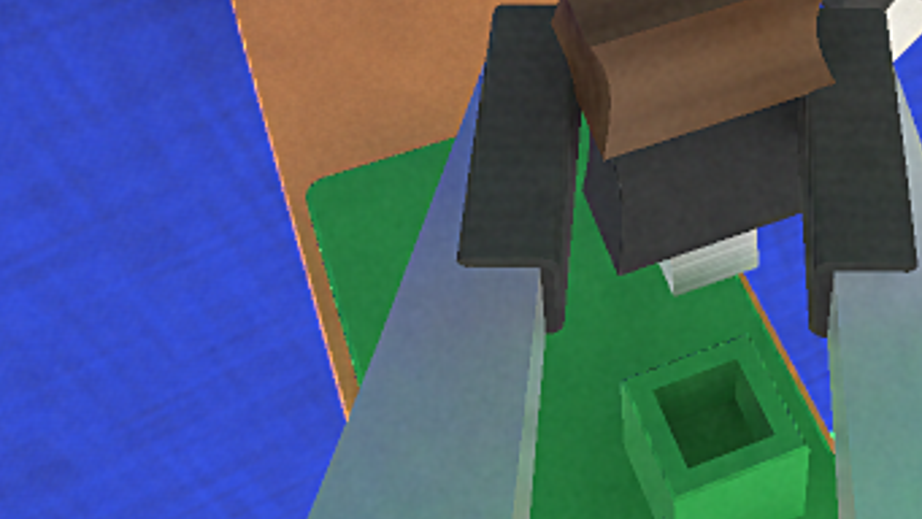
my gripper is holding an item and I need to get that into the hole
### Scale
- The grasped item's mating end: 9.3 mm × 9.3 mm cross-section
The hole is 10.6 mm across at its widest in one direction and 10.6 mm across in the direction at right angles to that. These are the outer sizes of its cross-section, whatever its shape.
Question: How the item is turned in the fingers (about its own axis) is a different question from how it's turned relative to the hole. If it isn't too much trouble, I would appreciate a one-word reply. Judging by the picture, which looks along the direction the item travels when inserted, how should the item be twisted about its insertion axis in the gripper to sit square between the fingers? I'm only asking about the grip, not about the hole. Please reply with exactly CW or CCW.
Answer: CW
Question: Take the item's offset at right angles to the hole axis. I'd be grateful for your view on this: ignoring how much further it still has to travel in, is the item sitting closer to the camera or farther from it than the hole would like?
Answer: farther
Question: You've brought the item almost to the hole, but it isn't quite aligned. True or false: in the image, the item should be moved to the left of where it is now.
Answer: False
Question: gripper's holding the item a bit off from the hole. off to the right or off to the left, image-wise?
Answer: to the left
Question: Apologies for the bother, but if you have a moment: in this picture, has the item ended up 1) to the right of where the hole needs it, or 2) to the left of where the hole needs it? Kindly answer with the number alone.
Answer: 2
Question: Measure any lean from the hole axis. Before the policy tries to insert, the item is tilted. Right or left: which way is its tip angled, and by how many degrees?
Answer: Right, 2 degrees
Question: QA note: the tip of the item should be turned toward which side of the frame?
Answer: Left
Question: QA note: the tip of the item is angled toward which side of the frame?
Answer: Right
